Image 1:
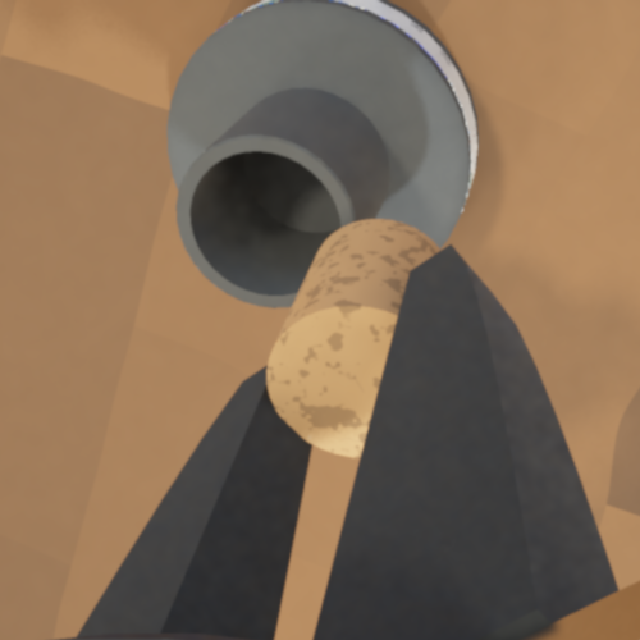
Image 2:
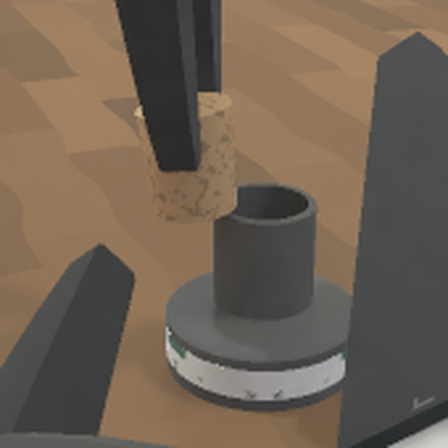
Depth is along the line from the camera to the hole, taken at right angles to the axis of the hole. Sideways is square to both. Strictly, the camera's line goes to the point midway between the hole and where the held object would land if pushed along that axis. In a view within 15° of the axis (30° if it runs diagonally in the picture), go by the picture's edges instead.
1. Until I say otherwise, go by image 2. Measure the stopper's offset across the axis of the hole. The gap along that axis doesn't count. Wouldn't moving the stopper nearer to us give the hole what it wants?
No

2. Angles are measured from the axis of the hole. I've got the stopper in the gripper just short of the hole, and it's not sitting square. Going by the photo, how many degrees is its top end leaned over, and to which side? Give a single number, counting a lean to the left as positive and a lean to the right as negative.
7°

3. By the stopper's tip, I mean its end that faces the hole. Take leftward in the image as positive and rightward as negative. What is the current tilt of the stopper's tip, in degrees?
-7°

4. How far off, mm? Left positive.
18.5 mm

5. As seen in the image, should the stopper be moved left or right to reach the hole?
Right
